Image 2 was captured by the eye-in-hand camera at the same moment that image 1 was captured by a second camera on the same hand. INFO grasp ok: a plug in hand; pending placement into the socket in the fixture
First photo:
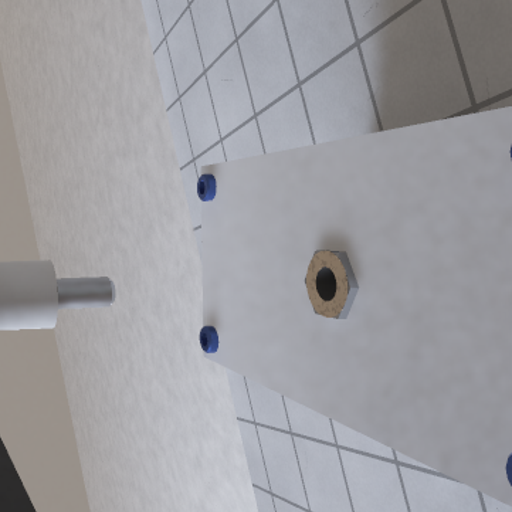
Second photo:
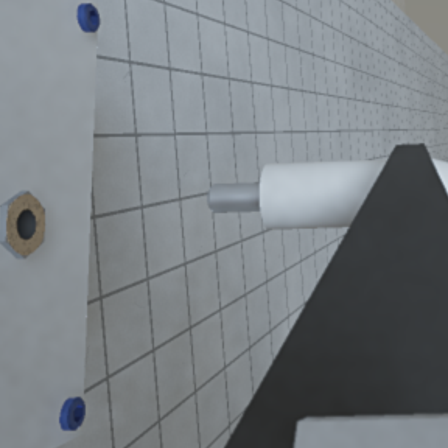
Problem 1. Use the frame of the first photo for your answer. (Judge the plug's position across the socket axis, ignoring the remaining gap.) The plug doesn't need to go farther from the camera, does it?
No, it doesn't.
